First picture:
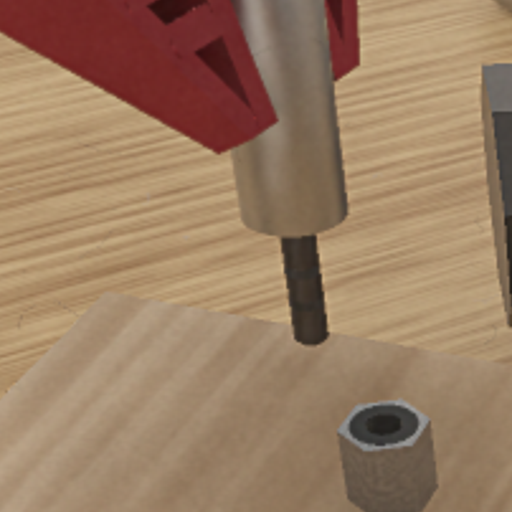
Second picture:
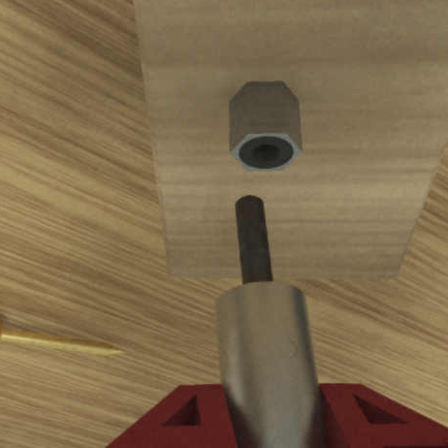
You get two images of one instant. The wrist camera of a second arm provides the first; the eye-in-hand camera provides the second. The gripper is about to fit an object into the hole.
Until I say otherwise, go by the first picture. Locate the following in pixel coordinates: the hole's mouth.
(383, 424)
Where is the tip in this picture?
(312, 340)
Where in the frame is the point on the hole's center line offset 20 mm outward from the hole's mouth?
(362, 260)
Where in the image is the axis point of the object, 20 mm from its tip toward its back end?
(286, 154)
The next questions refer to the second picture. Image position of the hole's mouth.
(266, 152)
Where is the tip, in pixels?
(248, 200)
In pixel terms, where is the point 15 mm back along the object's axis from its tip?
(261, 311)
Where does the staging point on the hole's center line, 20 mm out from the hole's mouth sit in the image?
(271, 284)
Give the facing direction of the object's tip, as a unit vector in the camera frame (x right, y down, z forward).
[-0.01, -0.81, 0.58]
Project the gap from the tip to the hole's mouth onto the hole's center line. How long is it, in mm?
11.2 mm
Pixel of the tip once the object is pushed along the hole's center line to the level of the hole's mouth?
(246, 128)
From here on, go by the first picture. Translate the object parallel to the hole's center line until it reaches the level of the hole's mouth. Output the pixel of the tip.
(326, 430)
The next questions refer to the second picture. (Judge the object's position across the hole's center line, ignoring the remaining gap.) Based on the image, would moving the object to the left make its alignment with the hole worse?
Yes
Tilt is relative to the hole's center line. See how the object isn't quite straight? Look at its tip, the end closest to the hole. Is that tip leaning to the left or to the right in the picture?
Left
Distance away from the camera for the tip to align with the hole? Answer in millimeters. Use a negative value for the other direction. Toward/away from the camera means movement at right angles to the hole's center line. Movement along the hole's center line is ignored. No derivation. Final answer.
5.5
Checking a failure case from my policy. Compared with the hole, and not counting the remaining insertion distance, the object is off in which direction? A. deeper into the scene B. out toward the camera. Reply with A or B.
B
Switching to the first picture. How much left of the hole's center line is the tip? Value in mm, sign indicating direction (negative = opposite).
6.0
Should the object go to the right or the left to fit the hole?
It should go to the right.
